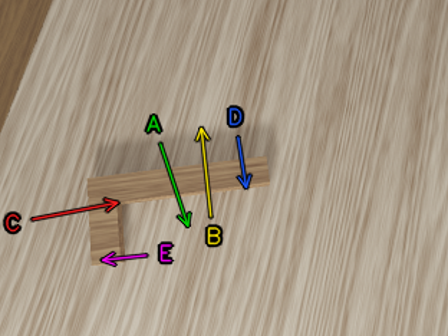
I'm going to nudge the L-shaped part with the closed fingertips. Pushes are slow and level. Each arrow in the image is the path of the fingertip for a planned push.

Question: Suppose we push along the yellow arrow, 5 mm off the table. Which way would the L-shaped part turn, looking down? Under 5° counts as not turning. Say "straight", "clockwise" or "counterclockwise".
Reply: counterclockwise
